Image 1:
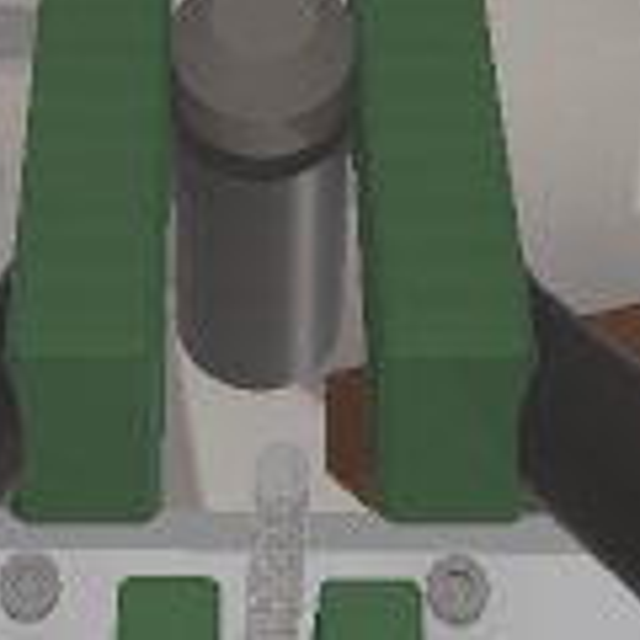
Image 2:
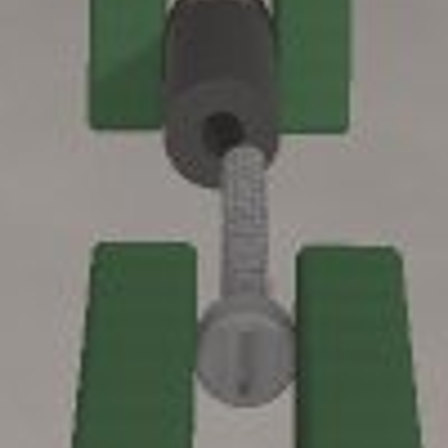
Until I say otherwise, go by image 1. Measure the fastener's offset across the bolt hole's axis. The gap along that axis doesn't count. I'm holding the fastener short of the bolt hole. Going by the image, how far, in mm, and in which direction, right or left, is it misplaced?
1 mm, right
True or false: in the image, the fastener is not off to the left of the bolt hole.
True
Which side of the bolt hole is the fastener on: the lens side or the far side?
the lens side
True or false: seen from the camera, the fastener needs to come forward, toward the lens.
False
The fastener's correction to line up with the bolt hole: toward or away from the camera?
Away
